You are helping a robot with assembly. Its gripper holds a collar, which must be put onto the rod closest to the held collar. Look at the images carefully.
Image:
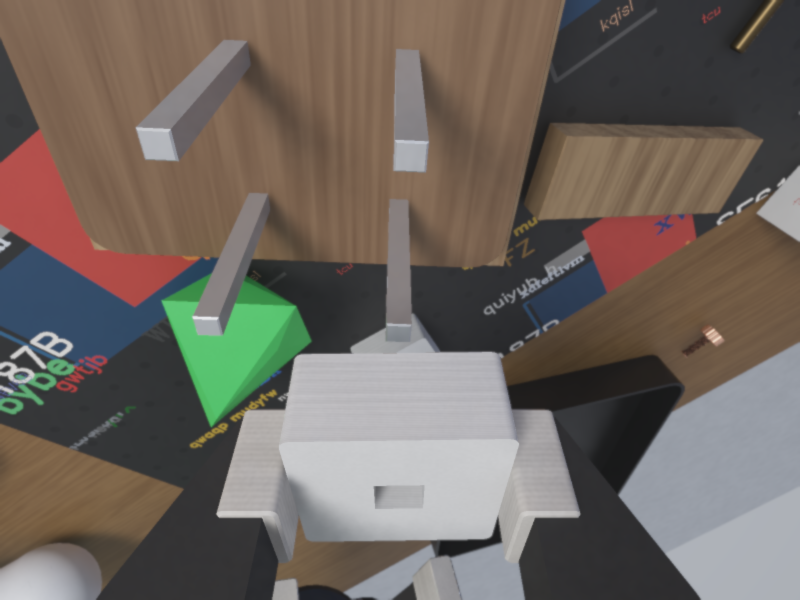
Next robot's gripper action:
Twist the collar 3° clockwise, as seen from its rear end. Then push it straight on.
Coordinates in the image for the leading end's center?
[397, 412]
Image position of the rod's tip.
[398, 334]
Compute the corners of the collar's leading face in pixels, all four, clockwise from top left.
[293, 353], [501, 350], [478, 458], [316, 460]
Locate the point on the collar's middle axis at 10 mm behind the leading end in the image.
[398, 456]
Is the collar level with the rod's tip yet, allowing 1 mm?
no
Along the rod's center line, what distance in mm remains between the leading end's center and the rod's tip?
23.0 mm
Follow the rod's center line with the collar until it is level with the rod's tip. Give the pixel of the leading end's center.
[397, 333]
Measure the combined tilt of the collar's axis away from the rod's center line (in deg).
2
